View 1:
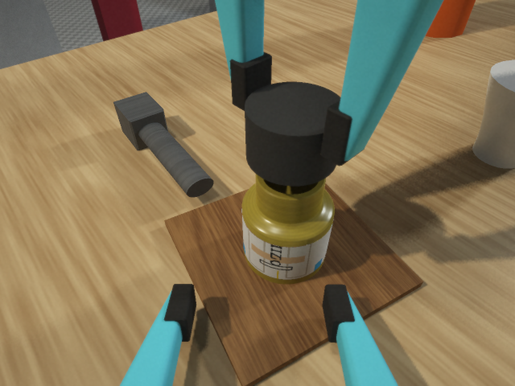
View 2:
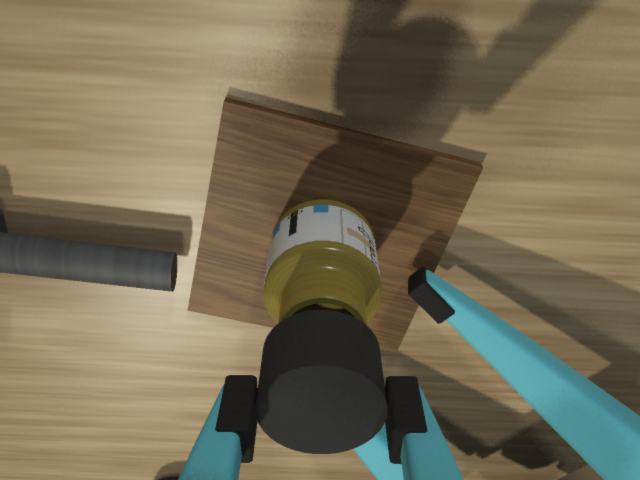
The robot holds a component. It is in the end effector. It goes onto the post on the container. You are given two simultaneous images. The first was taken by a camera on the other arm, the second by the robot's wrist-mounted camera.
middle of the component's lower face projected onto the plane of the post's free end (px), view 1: (289, 173)
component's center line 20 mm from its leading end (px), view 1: (295, 106)

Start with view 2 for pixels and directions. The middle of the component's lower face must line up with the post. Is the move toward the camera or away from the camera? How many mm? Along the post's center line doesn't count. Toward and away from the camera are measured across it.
0 mm

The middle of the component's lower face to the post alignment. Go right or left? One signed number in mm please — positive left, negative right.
0
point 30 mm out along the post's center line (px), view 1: (296, 103)
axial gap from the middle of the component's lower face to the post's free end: 9 mm
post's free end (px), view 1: (290, 174)
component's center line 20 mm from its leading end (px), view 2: (321, 412)
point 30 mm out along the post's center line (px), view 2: (322, 415)

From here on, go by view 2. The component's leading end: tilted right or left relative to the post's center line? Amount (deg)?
0°
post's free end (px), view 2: (322, 332)
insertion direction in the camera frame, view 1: [0.00, 0.71, 0.70]
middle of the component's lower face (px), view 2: (321, 354)
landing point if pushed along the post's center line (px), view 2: (321, 332)
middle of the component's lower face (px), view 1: (291, 155)

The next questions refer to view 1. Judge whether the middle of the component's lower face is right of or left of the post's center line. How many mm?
0 mm

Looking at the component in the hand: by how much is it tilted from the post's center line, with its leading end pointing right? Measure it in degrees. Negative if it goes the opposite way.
0
